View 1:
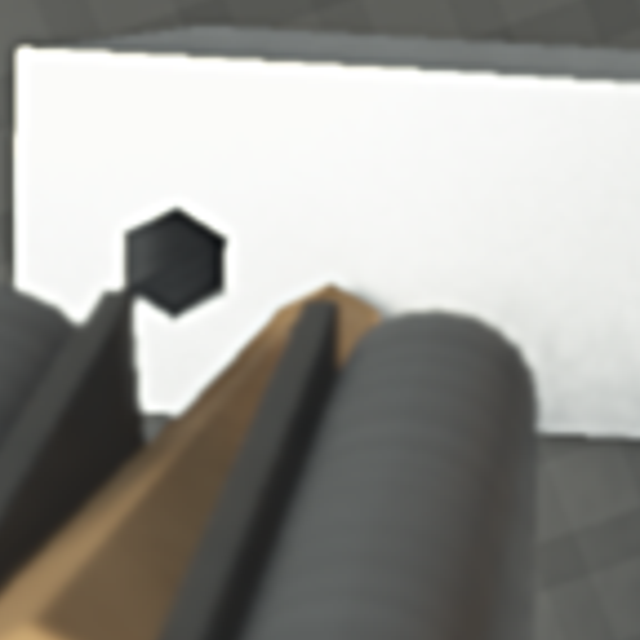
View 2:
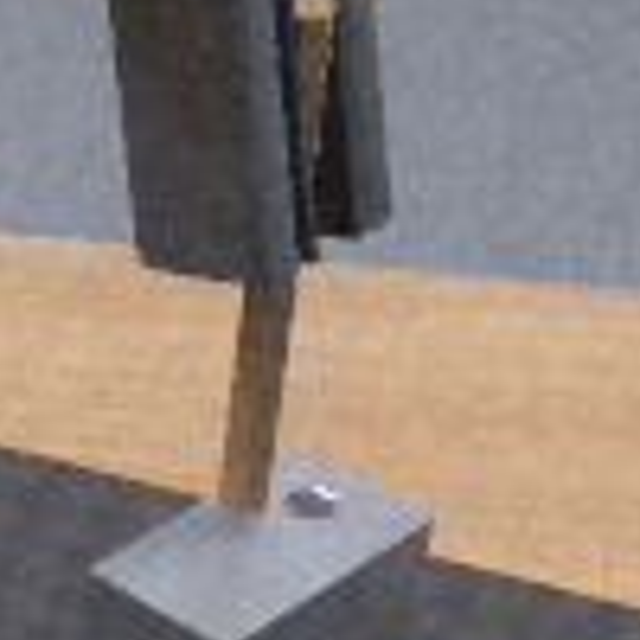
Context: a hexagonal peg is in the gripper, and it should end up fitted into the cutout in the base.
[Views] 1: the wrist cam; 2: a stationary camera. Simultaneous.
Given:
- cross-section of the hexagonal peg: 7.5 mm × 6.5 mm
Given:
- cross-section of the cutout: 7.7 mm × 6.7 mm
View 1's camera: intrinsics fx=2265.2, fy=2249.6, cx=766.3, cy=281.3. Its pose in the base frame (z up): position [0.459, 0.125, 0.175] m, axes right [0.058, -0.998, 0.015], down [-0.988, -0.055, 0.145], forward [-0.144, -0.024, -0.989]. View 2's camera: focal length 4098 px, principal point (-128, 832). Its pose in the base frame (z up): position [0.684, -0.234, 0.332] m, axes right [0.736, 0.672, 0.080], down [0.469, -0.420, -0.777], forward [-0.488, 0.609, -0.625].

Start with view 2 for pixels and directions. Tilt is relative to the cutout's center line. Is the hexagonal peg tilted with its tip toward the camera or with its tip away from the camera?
It's tilted 2° with its tip away from the camera.
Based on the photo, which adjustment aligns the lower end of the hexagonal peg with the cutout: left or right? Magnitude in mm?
right, 8.9 mm
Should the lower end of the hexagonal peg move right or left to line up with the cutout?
right
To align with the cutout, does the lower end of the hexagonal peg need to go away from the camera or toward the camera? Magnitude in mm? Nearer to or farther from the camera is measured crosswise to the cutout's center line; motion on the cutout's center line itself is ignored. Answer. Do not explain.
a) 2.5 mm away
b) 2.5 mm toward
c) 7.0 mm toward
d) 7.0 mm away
d
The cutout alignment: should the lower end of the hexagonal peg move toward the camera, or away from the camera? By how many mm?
away, 7.0 mm
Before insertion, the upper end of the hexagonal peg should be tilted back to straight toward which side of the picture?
Right
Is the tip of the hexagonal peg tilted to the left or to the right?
The tip is tilted to the right.
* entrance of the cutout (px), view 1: (175, 262)
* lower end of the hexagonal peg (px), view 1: (328, 335)
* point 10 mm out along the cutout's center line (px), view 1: (135, 285)
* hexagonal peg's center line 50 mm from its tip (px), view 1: (176, 538)
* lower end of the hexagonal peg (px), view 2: (242, 501)
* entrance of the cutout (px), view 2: (310, 502)
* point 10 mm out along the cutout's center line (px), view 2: (321, 440)
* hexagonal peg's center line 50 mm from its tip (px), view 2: (285, 176)
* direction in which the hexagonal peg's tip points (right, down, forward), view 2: [-0.05, 0.76, 0.65]
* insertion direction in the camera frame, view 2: [-0.08, 0.78, 0.62]
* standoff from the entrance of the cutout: 3.2 mm
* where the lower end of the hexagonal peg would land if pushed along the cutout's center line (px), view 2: (239, 520)
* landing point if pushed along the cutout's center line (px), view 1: (337, 327)
